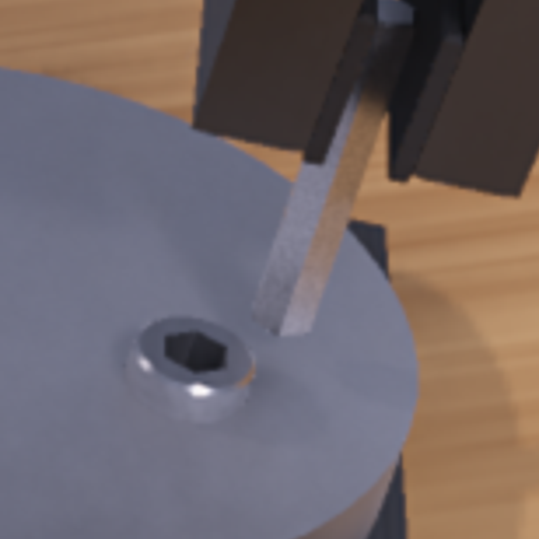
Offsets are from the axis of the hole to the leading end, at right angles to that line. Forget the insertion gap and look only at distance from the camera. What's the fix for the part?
Move it toward the camera.
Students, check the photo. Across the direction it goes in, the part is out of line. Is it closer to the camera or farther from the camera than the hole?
Farther
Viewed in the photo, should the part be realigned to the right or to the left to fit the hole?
Left
